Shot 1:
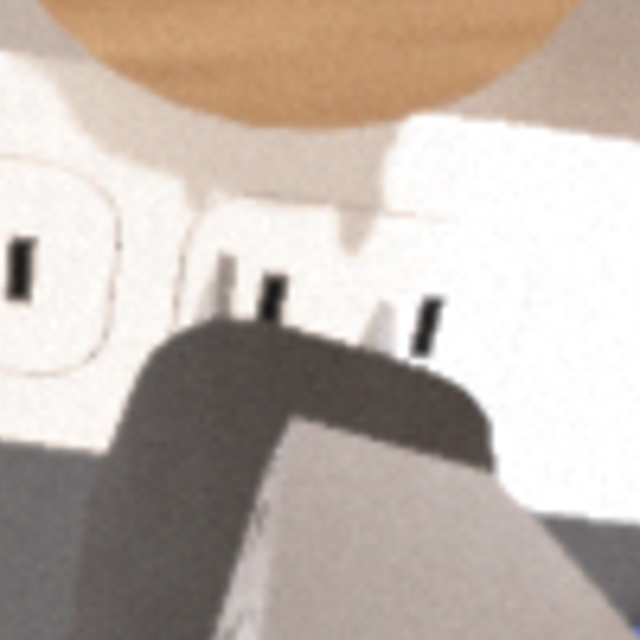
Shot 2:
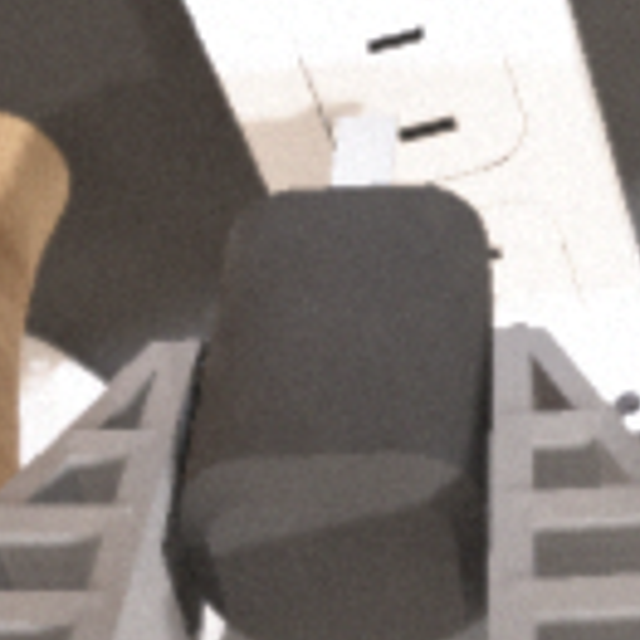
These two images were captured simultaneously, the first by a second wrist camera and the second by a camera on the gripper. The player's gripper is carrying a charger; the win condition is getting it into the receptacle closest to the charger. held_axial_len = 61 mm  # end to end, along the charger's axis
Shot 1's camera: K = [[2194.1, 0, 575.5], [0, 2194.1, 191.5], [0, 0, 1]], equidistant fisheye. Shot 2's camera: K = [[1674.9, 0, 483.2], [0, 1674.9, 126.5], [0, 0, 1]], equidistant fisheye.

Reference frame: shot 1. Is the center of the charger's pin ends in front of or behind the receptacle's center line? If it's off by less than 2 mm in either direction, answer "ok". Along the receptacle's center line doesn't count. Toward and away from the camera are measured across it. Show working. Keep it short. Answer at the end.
Shot 1: tip at (294, 305), receptacle at (349, 316)
Shot 2: tip at (375, 165), receptacle at (412, 85)
Let g be the gap along the axis, d the offset away from shot 1's camera, and s the offset to the right in shot 1
s ≈ -4.3 mm
In shot 1 it looks -0.7 mm out along the axis: 0.65 g + 0.76 d + 0.01 s = -0.7
In shot 2 it looks 8.9 mm out along the axis: 0.54 g - 0.31 d - 0.78 s = 8.9
Solving: g = 6.6 mm, d = -6.5 mm
=> in front
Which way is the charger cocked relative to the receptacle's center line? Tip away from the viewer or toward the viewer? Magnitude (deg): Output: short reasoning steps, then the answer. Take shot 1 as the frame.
Tip at (294, 305)
10 mm back along its center line: (291, 388)
If it were straight, that would be at (289, 394)
The difference has a component of 5.8 px toward the viewer
At about 10.18 px/mm, that's 5.8 / 10.18 = 0.6 mm
Its rear end leans asin(0.6 / 10) = 3° that way, so its tip points away from the viewer
=> 3 degrees away
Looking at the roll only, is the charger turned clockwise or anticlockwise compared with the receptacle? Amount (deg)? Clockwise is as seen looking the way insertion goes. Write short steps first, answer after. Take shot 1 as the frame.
Across its tip, its midline runs from (206, 279) to (381, 331)
Matched to the receptacle, that would run from (202, 293) to (386, 318)
So it's rolled about 11° clockwise
=> 11 degrees clockwise
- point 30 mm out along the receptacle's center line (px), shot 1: (340, 594)
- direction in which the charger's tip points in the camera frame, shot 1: [-0.08, -0.56, 0.83]
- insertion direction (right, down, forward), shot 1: [-0.06, -0.60, 0.79]
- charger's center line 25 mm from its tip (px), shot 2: (362, 310)
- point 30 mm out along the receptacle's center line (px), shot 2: (418, 248)
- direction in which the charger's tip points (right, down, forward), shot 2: [0.00, -0.57, 0.82]
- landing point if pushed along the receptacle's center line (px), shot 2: (375, 132)
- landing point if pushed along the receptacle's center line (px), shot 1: (298, 251)
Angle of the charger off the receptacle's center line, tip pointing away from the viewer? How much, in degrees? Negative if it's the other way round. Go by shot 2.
-1
